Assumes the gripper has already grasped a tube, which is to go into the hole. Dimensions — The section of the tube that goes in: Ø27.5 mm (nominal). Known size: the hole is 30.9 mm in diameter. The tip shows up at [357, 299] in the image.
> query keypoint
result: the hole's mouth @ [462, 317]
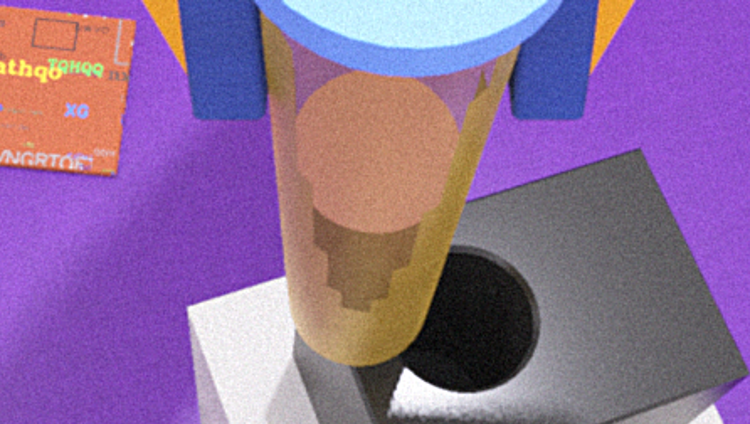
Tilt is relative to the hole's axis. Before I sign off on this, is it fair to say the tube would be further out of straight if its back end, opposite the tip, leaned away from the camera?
No
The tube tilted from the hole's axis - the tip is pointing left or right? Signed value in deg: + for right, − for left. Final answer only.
1
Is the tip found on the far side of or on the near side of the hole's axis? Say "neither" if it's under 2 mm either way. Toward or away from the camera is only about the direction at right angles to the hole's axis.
near side
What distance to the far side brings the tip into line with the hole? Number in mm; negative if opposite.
8.0
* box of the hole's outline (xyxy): [388, 249, 534, 388]
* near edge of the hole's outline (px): [440, 383]
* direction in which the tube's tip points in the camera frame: [-0.06, 0.17, 0.98]
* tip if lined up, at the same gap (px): [470, 299]
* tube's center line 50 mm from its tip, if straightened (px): [386, 179]
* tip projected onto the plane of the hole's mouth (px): [353, 317]
